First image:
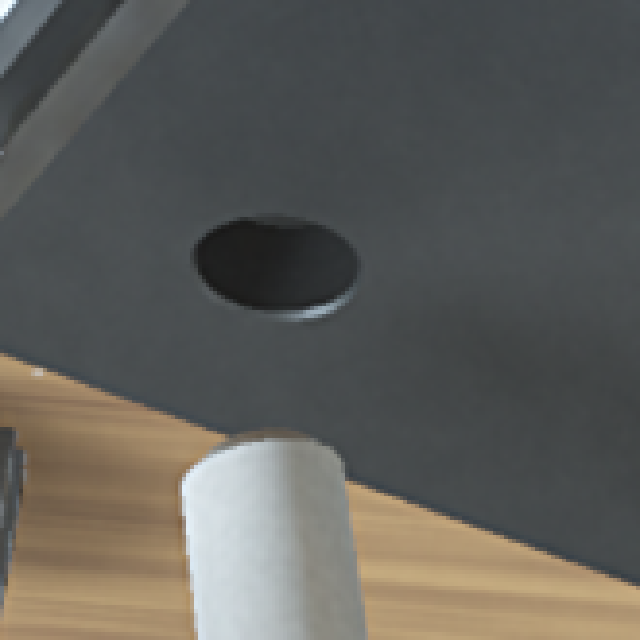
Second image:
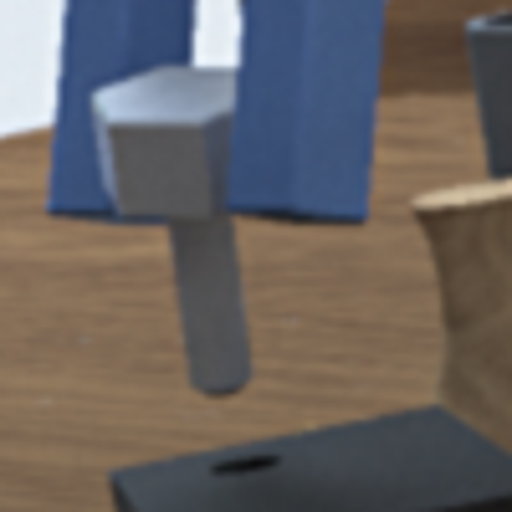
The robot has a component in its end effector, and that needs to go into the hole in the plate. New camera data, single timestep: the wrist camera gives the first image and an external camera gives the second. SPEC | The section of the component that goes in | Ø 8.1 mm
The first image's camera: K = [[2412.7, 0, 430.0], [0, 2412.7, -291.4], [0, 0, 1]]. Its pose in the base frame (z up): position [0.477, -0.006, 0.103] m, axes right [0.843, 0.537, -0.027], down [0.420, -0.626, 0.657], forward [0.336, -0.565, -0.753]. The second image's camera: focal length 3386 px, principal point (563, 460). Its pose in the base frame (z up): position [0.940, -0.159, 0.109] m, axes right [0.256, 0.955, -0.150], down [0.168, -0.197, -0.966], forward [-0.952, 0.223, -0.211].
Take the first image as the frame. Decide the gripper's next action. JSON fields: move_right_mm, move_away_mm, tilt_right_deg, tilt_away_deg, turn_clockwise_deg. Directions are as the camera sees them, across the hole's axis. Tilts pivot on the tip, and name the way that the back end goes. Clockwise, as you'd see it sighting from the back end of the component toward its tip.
{"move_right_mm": -0.1, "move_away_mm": -1.4, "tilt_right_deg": -12, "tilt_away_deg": -5, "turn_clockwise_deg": 0}
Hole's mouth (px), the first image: (276, 269)
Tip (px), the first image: (260, 455)
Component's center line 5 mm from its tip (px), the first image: (272, 550)
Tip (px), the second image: (222, 387)
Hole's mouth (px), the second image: (245, 464)
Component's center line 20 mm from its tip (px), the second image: (202, 237)
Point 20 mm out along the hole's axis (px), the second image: (218, 309)
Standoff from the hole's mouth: 10 mm
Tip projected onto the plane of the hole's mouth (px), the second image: (236, 467)
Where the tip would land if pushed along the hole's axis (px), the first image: (275, 284)
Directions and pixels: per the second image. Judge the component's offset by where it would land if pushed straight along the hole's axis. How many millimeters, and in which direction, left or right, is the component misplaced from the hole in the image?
1 mm, left
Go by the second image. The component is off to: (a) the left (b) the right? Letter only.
a
